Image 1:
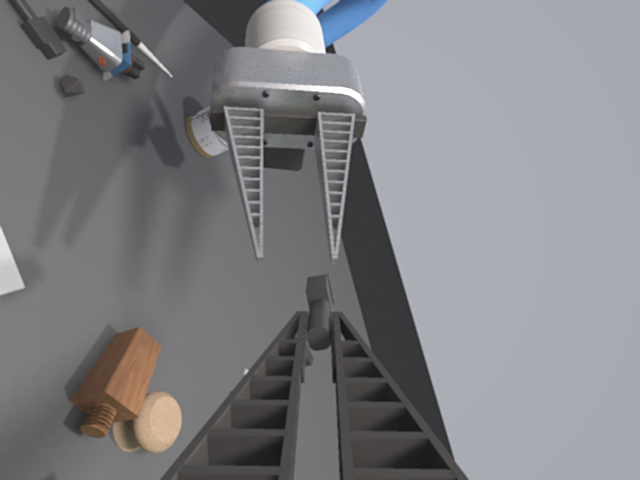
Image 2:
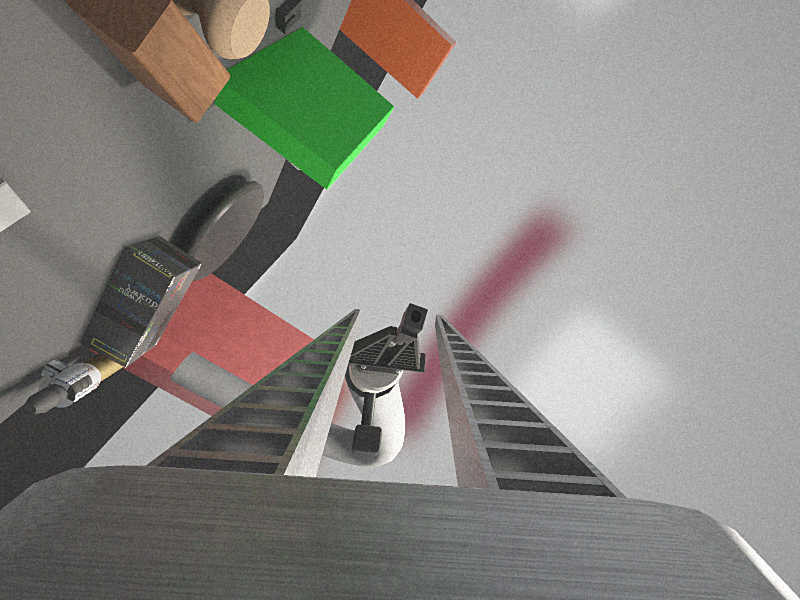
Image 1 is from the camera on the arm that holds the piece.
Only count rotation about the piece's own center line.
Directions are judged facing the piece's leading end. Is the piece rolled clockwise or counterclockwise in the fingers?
Clockwise
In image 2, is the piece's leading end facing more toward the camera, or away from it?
Toward
